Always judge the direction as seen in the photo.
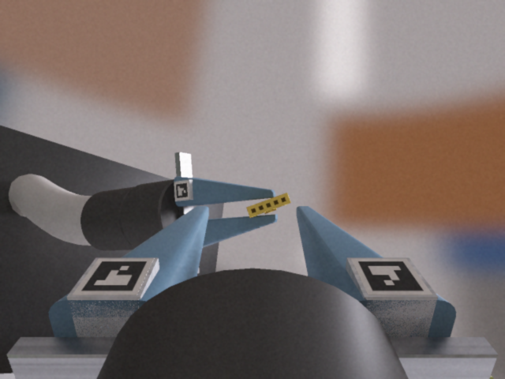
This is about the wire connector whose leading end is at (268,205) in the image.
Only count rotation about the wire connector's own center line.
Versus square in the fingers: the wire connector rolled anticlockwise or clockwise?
Anticlockwise
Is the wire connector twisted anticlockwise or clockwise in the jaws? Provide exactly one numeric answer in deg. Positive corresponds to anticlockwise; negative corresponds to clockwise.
15.0
